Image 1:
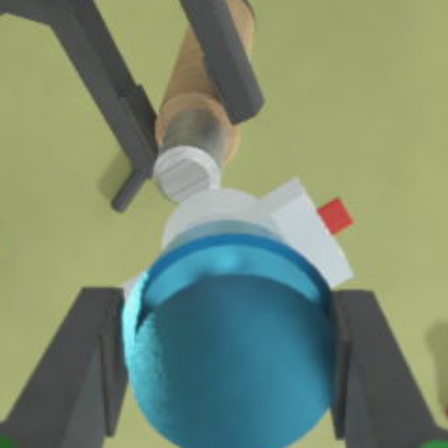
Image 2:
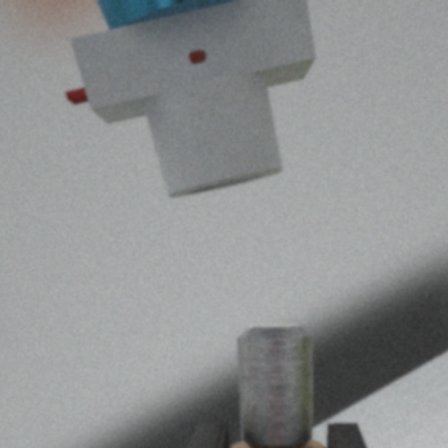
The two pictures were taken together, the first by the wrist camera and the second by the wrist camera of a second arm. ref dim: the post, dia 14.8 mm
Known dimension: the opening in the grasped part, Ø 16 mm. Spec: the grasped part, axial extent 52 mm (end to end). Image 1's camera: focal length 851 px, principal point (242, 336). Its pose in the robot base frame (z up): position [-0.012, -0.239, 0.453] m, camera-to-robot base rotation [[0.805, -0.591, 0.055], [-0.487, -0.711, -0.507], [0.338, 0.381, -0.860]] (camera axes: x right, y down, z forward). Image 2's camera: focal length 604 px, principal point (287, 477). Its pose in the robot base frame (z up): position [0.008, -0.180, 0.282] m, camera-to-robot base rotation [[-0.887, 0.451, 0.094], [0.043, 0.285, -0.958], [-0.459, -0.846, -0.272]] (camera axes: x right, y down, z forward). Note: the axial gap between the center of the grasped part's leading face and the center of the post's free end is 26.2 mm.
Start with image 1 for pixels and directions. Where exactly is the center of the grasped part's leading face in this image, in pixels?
(221, 244)

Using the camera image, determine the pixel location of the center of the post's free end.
(185, 181)

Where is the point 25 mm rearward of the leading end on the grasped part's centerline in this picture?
(227, 295)

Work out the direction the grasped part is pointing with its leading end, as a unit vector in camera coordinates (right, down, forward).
[-0.06, -0.43, 0.90]

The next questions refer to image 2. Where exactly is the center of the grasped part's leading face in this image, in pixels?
(225, 184)

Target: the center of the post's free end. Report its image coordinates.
(274, 325)

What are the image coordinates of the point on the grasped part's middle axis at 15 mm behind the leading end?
(205, 94)

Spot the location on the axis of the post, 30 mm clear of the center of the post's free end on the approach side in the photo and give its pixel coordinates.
(270, 156)

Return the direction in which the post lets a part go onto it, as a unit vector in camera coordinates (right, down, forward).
[0.02, 0.96, 0.29]

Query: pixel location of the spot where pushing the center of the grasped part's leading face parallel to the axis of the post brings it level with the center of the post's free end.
(231, 325)

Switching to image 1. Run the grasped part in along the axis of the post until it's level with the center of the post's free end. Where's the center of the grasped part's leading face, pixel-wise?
(230, 182)

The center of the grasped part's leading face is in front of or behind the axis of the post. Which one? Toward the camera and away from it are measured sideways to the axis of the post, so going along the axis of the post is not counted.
in front

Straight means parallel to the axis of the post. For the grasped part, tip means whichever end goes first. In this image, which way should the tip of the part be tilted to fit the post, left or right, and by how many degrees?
Right, 4 degrees

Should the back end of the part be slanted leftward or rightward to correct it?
It should be slanted leftward.

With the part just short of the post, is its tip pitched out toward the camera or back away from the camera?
Back away from the camera

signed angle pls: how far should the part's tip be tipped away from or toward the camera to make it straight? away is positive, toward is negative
-12°

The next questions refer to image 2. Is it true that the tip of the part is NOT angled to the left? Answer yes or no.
yes
